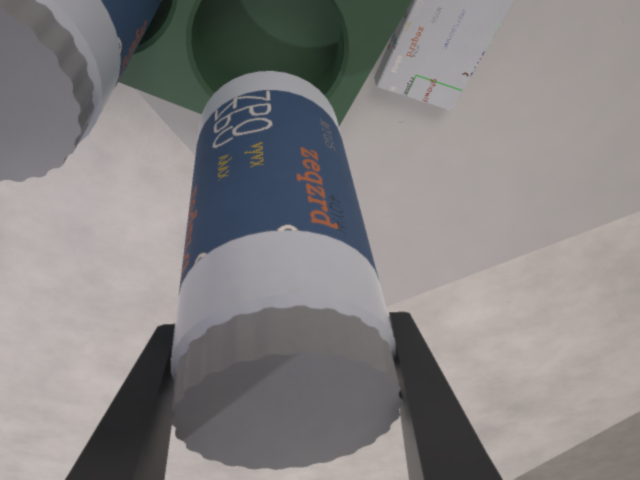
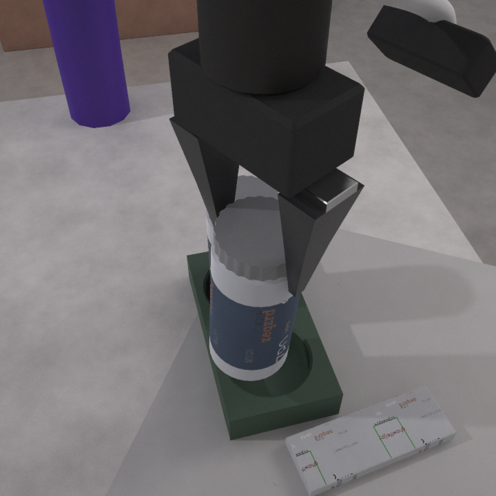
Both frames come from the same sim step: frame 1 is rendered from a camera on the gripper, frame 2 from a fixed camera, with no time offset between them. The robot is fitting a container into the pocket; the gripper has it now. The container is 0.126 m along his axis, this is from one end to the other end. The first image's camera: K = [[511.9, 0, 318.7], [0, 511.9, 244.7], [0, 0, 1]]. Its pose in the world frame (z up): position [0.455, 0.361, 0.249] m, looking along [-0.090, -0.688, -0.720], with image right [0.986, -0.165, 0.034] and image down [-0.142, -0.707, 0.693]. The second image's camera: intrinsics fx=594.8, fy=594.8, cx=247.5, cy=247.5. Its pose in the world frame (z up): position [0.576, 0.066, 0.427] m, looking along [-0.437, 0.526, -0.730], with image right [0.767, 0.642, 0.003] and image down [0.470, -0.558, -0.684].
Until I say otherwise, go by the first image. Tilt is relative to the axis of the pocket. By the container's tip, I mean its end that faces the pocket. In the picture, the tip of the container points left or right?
left

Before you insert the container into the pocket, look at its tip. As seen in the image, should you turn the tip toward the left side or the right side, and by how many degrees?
The right side, 4 degrees

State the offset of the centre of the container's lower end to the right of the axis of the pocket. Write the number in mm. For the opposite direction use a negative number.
3

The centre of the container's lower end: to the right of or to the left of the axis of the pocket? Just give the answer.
right

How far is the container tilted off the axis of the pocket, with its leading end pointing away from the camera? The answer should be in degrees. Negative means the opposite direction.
1

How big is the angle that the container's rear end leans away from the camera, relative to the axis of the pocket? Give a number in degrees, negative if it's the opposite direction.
-1

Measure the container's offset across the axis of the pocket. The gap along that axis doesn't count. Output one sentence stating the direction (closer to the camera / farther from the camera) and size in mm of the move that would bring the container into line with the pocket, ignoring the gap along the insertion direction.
Move it 20 mm closer to the camera.

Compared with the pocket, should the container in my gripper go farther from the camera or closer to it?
It should go closer to the camera.
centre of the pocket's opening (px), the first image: (268, 51)
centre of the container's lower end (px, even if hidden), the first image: (269, 134)
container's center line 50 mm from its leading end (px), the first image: (275, 212)
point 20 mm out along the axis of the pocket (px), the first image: (266, 72)
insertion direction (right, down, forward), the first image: [-0.03, -0.69, 0.72]
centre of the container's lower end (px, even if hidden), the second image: (248, 346)
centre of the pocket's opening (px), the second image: (267, 357)
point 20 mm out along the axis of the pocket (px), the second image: (268, 342)
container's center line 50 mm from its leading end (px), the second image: (253, 307)
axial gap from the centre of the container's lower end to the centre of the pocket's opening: 35 mm
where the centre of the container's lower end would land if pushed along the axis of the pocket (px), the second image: (248, 372)
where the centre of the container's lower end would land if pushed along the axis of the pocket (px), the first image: (272, 94)
